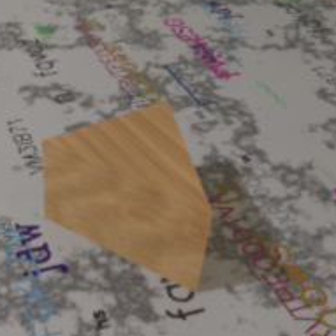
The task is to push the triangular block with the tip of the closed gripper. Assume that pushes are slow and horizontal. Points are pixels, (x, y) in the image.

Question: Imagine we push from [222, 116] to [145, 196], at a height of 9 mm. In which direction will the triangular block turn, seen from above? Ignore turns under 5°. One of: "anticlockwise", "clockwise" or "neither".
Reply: anticlockwise
